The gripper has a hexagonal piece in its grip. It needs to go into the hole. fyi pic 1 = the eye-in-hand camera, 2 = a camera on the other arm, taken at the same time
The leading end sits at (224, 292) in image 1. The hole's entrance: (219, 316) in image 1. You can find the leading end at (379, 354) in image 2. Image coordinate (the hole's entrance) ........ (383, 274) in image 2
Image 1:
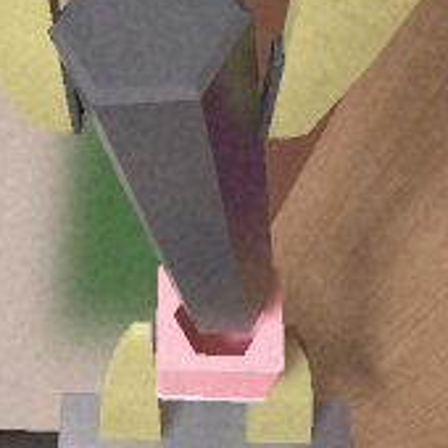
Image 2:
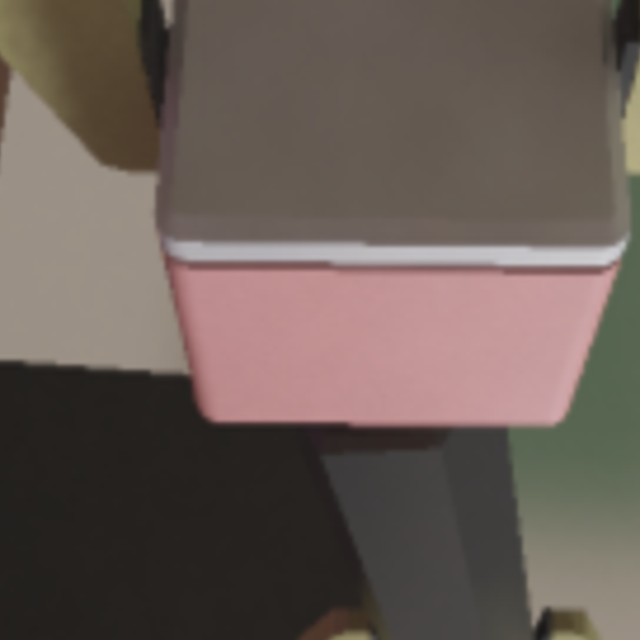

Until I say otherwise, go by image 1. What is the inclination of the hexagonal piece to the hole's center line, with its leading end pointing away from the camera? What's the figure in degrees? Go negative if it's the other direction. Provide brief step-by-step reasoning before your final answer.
Leading end at (224, 292)
50 mm back along its center line: (200, 206)
If it were straight, that would be at (247, 182)
The difference has a component of 29.9 px nearer to the camera
At about 5.23 px/mm, that's 29.9 / 5.23 = 5.7 mm
Its tail end leans asin(5.7 / 50) = 7° that way, so its leading end points further from the camera
Final answer: +7
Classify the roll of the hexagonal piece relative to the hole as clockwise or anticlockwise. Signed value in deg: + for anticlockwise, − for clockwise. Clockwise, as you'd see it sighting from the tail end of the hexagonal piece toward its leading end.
0
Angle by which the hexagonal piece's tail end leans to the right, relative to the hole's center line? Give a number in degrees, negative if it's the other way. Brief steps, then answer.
Leading end at (224, 292)
50 mm back along its center line: (200, 206)
If it were straight, that would be at (247, 182)
The difference has a component of 41.3 px to the left
At about 5.98 px/mm, that's 41.3 / 5.98 = 6.9 mm
Its tail end leans asin(6.9 / 50) = 8° that way, so its leading end points to the right
Final answer: -8
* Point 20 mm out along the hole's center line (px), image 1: (226, 285)
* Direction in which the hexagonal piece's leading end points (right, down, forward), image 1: [0.16, 0.35, 0.92]
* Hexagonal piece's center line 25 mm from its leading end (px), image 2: (410, 468)
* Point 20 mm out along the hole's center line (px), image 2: (378, 373)
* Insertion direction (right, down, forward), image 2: [0.03, -0.45, -0.89]
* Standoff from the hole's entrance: 15.8 mm
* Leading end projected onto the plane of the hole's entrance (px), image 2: (383, 273)
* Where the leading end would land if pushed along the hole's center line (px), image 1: (219, 316)
